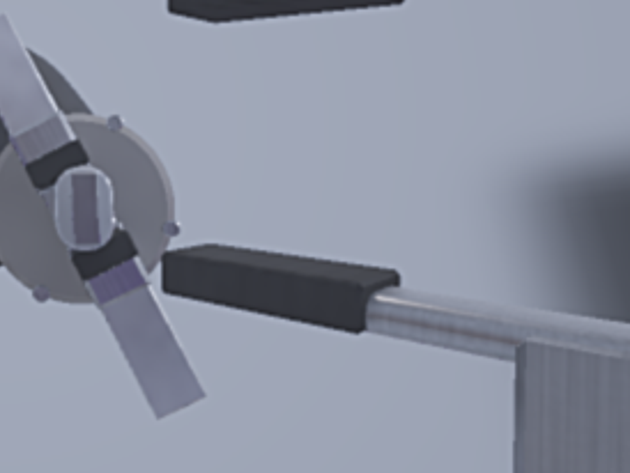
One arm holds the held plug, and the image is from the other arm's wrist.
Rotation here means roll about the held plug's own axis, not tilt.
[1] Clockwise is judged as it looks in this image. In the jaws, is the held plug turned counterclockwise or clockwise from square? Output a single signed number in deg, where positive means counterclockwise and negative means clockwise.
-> -25
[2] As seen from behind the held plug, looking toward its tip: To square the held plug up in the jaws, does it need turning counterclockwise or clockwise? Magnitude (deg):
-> clockwise, 25 deg
